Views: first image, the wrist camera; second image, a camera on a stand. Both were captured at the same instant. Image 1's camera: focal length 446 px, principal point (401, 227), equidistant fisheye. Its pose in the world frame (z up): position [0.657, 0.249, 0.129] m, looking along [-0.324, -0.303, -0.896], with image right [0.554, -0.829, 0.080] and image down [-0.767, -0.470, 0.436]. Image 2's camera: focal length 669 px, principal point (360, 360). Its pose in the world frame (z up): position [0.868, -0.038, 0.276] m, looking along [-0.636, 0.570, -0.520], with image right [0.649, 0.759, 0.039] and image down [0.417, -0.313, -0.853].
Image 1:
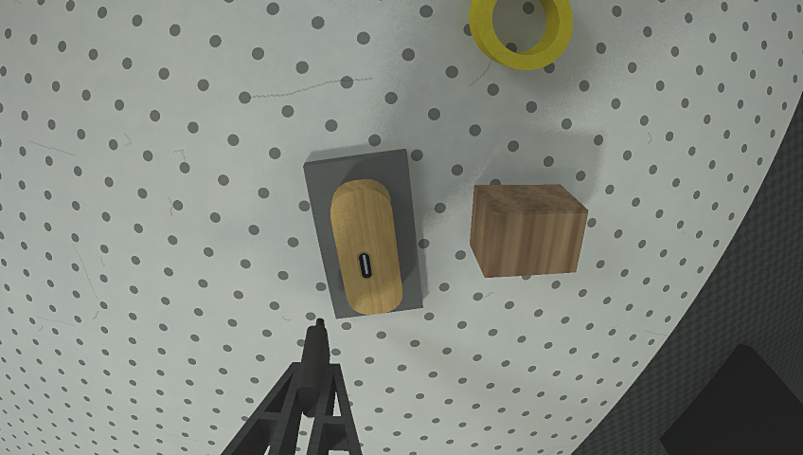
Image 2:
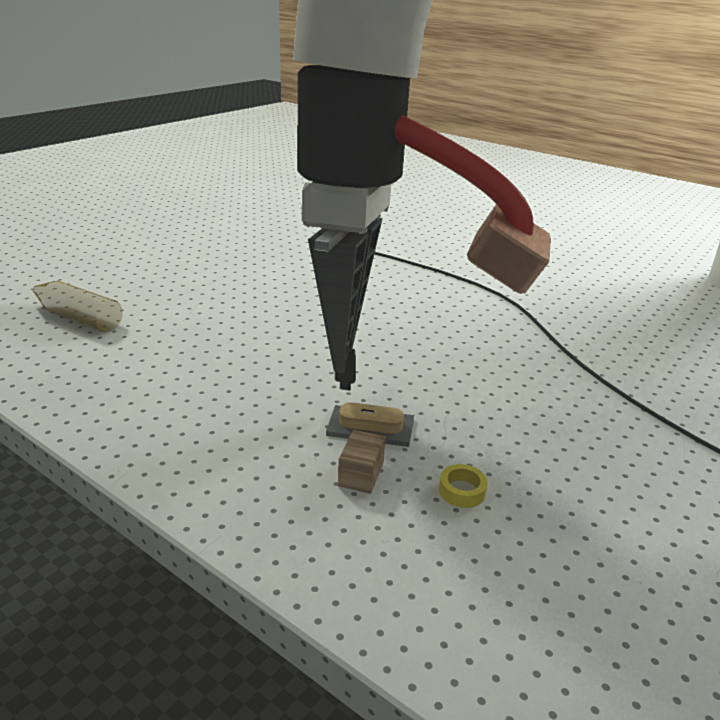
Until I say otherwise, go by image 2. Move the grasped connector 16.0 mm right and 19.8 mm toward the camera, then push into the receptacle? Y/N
No. Tilt the grasped connector's rear end 3 degrees toward the camera, pivoting on its leading end. Turn it 6 degrees counterclockwise, as seen from its rear end. Then make that move, and slide it straight in.
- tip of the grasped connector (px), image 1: (321, 327)
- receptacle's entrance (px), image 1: (365, 265)
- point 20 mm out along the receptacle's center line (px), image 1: (366, 304)
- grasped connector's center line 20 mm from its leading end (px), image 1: (314, 372)
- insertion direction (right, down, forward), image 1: [-0.08, -0.44, 0.90]
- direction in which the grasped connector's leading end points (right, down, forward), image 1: [-0.04, -0.47, 0.88]
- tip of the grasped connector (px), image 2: (345, 389)
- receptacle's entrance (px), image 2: (367, 410)
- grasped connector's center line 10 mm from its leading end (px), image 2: (345, 377)
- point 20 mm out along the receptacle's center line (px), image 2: (369, 386)
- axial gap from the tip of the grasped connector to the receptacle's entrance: 3.3 mm
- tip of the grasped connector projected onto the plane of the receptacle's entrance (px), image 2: (345, 393)
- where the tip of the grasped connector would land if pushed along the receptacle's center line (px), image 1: (322, 321)
